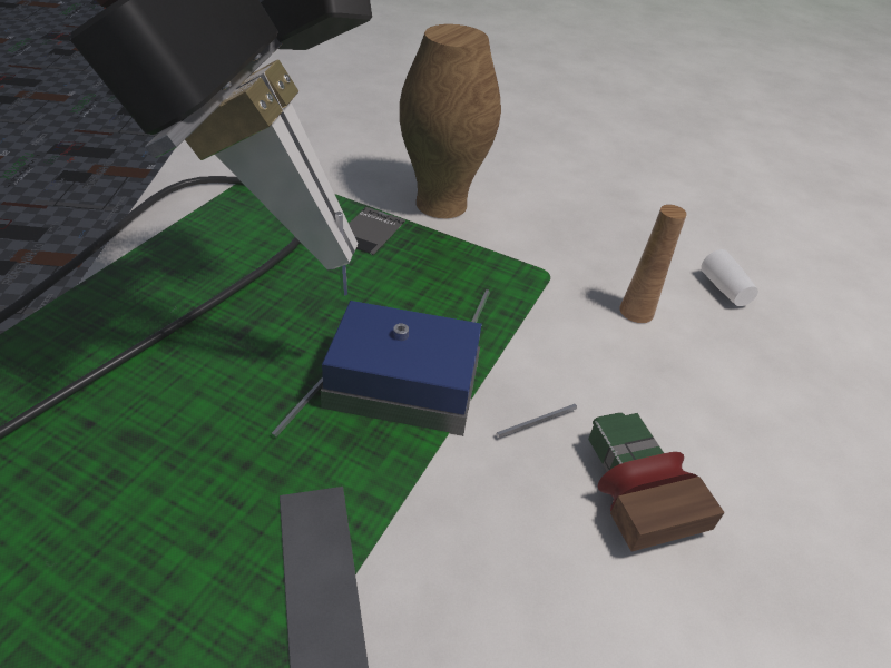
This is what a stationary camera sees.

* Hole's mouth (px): [401, 328]
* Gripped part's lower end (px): [344, 293]
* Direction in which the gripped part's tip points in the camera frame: [-0.06, 0.69, 0.72]
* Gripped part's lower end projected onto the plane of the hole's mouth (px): [345, 314]
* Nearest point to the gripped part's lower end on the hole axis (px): [402, 307]
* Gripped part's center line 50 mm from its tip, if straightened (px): [342, 218]
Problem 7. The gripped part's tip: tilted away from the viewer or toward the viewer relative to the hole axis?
Away
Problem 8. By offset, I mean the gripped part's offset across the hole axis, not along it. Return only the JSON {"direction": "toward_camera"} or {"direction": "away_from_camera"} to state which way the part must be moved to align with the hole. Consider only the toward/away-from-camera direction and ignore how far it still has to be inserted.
{"direction": "toward_camera"}
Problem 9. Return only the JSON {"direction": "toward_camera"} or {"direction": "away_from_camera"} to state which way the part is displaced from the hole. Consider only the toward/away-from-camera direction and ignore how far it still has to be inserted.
{"direction": "away_from_camera"}
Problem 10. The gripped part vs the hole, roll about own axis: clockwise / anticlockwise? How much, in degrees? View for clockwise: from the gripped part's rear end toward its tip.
Hard to tell from this view: probably between 24.0° clockwise and 30.0° anticlockwise. I'd look again from closer, or from another side.
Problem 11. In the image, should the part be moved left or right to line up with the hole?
Right
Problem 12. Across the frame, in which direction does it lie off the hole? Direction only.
left
